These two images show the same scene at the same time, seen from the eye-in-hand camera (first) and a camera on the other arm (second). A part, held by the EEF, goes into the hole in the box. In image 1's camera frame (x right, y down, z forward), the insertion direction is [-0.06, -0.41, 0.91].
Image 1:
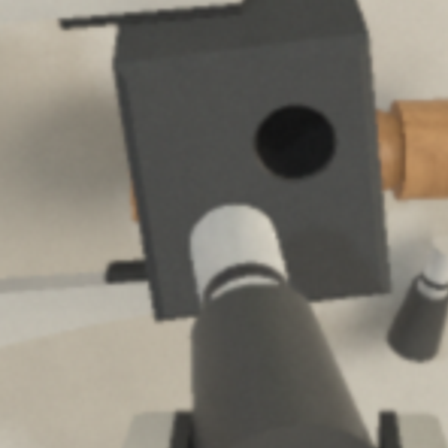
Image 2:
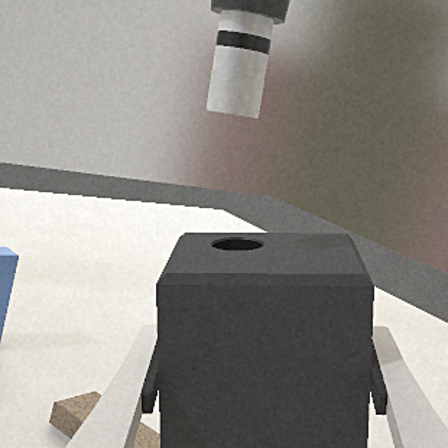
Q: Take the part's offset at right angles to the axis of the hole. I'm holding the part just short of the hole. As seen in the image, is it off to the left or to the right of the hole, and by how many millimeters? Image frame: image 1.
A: To the left, 8.5 mm
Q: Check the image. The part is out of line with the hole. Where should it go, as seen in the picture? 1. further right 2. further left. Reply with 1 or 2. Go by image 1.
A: 1
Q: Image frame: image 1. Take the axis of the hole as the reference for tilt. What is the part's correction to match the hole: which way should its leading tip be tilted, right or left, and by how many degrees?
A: Right, 5 degrees
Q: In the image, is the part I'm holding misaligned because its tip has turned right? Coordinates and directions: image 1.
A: No
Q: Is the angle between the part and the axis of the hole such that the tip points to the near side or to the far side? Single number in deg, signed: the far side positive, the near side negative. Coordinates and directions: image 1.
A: -9
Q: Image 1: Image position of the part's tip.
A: (232, 238)
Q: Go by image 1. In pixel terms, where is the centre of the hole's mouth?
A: (294, 144)
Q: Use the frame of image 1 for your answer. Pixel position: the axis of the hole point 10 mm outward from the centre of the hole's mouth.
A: (300, 176)
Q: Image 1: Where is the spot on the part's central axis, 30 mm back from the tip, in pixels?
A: (274, 423)
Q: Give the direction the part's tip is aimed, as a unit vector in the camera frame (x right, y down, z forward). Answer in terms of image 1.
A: [-0.16, -0.54, 0.83]
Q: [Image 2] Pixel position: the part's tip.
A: (232, 114)
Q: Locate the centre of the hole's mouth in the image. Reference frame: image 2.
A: (237, 243)
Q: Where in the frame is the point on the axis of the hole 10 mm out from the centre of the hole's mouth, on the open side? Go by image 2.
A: (237, 192)
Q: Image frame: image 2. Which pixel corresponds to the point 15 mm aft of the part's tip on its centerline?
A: (245, 27)
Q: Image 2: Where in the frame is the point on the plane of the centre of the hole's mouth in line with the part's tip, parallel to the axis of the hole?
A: (232, 255)
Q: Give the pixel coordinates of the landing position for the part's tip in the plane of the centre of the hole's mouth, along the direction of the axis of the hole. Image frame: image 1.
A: (226, 147)
